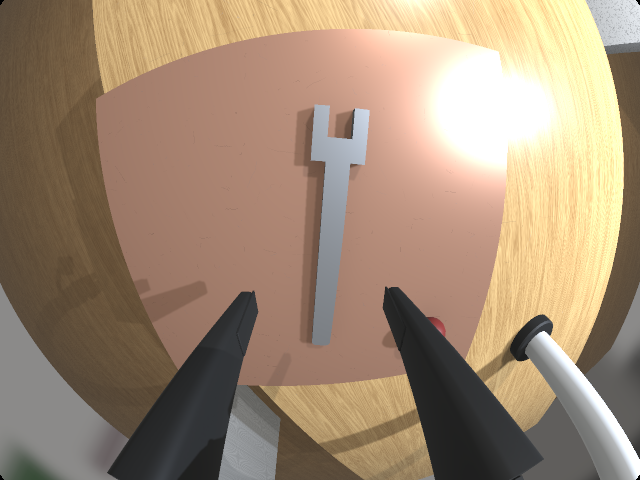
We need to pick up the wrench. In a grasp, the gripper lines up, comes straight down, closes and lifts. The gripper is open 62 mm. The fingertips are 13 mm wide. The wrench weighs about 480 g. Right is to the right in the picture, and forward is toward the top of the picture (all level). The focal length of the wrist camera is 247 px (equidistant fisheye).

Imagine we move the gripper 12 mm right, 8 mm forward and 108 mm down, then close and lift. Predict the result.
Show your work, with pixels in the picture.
Open fingertips: (296, 220) and (367, 218)
Their height above the table: 4 mm
Way in: clear.
The fingers overlap it by 7 mm from their tips.
Width at the pads: 20 mm
Once gripped, the pads press on it about 5° from head-on.
Weight: about 480 g
Center of mass: (331, 233), 12 mm horizontally from the middle of where it's gripped
The pads can hold that.
Answer: It's held firmly, and lifts cleanly.
